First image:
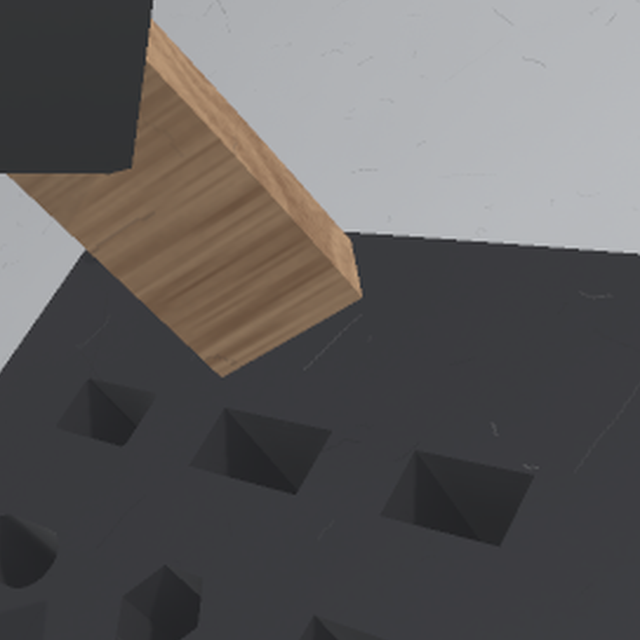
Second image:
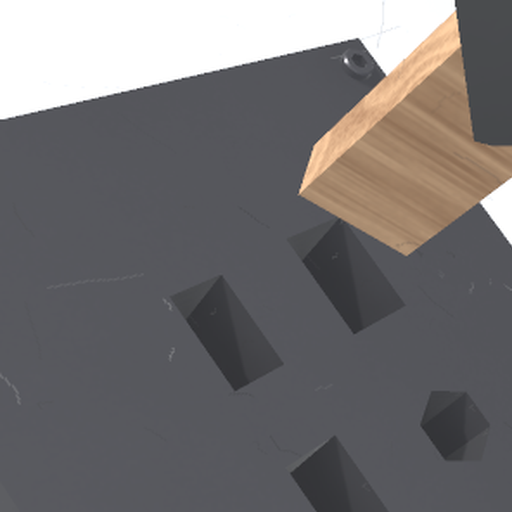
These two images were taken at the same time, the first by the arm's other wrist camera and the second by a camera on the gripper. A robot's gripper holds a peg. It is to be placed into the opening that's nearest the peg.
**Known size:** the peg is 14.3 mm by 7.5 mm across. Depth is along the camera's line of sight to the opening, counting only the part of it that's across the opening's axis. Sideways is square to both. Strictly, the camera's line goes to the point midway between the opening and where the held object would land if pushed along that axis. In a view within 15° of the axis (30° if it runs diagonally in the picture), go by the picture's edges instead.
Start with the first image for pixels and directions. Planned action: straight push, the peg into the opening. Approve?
No. Swing the peg's top 5° right and 4° closer to the camera, pivoting on its tip. Turn it 39° clockwise, as seen from its top. Shift the peg 2 mm right. Then guide it straight in.
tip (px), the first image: x=288, y=310
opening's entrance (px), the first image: x=455, y=496
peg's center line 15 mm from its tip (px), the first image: x=181, y=199
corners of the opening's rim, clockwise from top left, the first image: x=415, y=449, x=534, y=475, x=499, y=546, x=379, y=515
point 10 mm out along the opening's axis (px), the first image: x=417, y=443
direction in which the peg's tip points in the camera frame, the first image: [0.67, 0.60, 0.43]
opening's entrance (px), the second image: x=227, y=331
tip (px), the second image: x=359, y=202
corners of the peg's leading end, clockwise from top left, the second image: x=313, y=146, x=415, y=207, x=405, y=257, x=297, y=195
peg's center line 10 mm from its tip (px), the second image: x=410, y=158
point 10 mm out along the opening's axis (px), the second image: x=258, y=295
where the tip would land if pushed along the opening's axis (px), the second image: x=244, y=333
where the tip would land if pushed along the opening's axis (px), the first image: x=438, y=508
